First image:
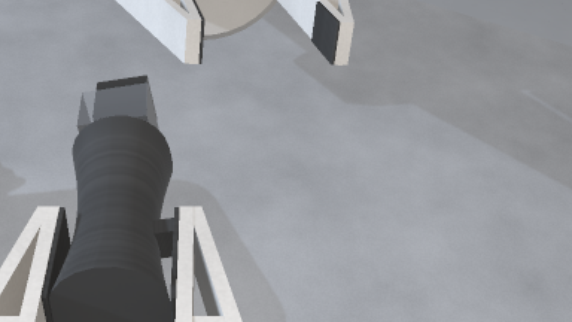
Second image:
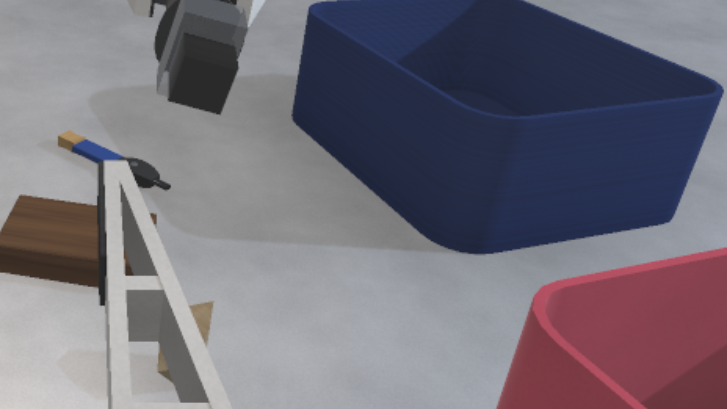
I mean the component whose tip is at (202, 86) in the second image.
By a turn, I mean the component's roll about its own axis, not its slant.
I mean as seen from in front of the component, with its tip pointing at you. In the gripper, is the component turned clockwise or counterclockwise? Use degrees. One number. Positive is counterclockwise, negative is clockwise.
-9

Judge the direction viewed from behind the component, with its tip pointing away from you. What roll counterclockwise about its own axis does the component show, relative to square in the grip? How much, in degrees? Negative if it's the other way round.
9

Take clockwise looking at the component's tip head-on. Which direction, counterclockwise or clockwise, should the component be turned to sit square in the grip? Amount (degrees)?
9° counterclockwise
